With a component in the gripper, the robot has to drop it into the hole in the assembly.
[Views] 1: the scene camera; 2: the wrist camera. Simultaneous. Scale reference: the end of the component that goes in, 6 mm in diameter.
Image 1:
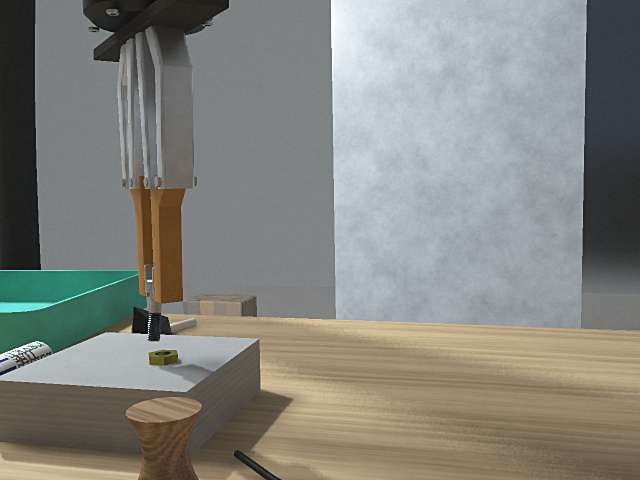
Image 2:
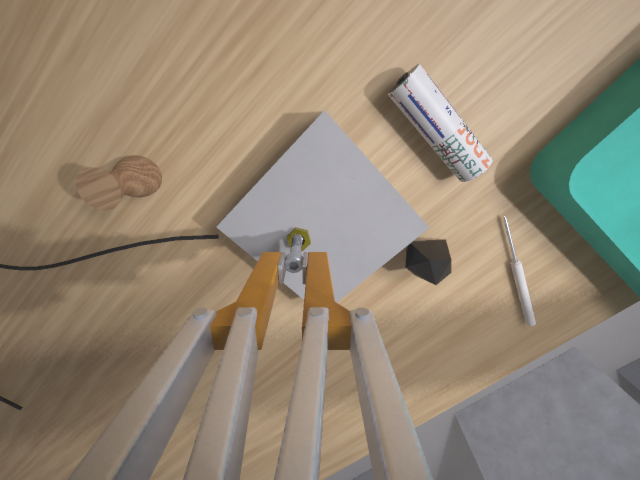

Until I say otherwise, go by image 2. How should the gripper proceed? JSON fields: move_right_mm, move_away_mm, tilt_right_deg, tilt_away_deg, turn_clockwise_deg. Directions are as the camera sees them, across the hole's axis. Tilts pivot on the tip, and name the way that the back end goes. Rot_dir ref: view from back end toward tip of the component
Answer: {"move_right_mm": 1.0, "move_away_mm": 4.2, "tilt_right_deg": -1, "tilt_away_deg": -5, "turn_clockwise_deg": 0}

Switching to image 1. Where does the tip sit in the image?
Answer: (153, 340)

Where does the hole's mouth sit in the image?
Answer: (163, 353)

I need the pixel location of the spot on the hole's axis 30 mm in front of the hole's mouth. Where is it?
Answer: (160, 290)

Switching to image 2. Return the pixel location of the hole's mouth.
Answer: (298, 240)

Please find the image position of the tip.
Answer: (297, 238)

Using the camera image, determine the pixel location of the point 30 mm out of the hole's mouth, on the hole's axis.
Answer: (294, 264)

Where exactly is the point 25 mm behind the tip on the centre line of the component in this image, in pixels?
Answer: (294, 262)

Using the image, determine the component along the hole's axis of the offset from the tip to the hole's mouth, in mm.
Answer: 6.8 mm

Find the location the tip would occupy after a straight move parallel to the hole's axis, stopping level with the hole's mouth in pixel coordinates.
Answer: (298, 234)

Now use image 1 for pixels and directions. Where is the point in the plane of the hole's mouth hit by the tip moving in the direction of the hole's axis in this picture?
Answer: (154, 354)
